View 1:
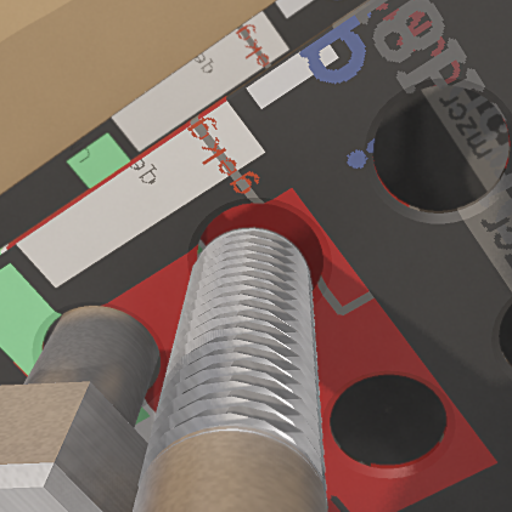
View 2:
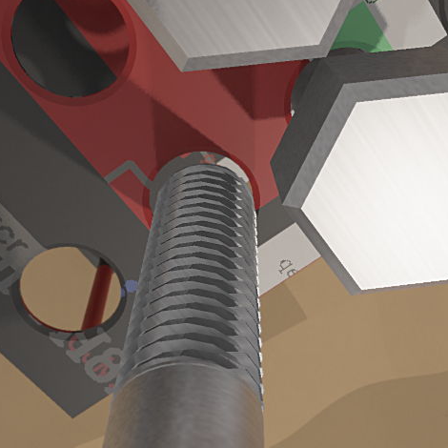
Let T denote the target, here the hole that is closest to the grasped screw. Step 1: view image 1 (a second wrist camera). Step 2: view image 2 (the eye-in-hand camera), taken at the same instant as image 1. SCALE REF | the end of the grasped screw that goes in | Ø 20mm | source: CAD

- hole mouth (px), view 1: (259, 263)
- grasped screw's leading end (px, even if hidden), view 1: (251, 281)
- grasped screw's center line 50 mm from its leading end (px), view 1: (235, 464)
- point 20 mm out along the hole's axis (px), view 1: (247, 326)
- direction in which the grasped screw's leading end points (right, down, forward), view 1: [-0.02, -0.34, 0.94]
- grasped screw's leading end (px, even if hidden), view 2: (206, 205)
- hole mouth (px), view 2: (201, 202)
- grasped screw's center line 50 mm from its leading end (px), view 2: (190, 379)
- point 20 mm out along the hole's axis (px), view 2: (202, 245)
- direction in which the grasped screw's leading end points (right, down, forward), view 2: [-0.03, -0.49, 0.87]
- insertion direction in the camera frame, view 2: [-0.09, -0.41, 0.91]
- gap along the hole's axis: 4 mm
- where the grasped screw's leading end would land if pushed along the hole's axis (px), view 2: (206, 197)
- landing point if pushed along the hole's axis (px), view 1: (253, 269)
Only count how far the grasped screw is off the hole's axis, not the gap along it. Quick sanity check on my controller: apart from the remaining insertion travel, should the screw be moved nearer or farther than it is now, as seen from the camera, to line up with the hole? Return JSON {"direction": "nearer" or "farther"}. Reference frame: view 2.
{"direction": "farther"}
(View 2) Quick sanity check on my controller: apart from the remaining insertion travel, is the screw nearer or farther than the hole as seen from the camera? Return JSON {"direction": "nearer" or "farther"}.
{"direction": "nearer"}
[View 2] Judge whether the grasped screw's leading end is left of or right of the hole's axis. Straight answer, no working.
right
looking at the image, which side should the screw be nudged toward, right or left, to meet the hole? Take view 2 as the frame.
left
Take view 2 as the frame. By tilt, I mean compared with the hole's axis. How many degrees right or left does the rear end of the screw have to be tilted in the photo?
3° right.
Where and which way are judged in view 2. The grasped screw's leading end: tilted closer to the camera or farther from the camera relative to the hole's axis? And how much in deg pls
closer, 5°
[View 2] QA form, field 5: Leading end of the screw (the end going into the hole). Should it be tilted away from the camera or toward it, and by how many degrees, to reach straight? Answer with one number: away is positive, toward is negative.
5°
